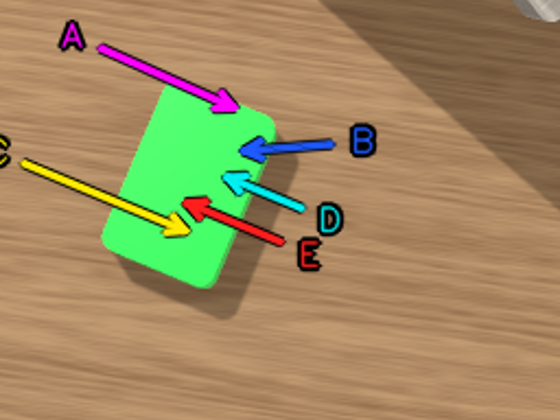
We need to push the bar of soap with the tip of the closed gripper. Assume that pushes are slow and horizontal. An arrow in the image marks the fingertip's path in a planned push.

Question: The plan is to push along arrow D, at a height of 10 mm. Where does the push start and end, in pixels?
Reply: From (301, 208) to (227, 177)

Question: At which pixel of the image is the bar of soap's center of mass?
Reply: (190, 185)

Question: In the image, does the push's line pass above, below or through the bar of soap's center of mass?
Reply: Above it

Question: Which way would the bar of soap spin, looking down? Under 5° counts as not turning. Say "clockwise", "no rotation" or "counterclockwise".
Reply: counterclockwise
